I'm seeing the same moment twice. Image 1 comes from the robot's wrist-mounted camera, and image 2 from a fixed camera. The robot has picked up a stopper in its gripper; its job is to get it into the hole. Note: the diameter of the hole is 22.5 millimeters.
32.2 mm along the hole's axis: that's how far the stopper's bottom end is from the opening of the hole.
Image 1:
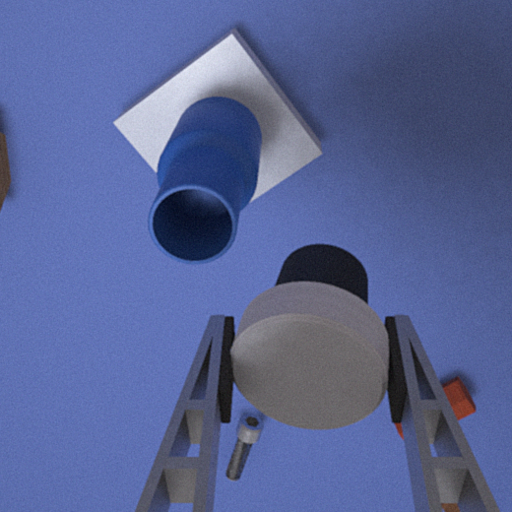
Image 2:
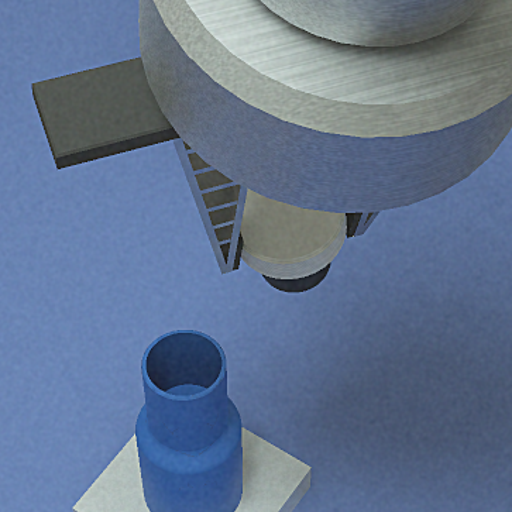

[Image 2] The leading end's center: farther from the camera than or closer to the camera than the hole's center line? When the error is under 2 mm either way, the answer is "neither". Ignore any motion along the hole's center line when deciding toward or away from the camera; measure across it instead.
farther
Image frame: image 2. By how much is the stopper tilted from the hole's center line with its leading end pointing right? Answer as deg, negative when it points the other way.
6
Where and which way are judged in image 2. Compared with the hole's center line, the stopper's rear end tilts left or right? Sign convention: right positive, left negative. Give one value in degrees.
-6
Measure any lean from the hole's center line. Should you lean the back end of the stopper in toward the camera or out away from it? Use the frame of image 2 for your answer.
away
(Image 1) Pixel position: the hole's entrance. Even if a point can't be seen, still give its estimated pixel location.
[192, 225]
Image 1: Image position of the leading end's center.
[323, 279]
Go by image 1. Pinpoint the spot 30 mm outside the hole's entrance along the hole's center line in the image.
[175, 282]
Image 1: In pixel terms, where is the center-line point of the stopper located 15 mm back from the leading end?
[315, 324]
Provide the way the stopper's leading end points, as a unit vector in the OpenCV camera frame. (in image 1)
[0.16, -0.48, 0.86]
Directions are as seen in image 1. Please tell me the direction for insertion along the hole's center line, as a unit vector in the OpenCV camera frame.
[0.00, -0.35, 0.94]
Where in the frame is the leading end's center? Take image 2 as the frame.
[294, 259]
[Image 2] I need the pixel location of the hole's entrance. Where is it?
[183, 363]
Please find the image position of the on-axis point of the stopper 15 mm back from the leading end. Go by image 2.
[290, 235]
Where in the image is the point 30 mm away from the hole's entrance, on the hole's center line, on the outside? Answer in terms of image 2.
[179, 304]
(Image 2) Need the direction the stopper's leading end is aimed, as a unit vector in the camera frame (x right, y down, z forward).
[0.08, 0.39, 0.92]
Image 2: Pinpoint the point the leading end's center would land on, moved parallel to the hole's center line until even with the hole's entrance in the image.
[292, 325]
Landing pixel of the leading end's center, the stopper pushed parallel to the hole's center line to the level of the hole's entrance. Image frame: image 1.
[317, 218]
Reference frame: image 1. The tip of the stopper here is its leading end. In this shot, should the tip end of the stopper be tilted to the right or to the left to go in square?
It should be tilted to the left.
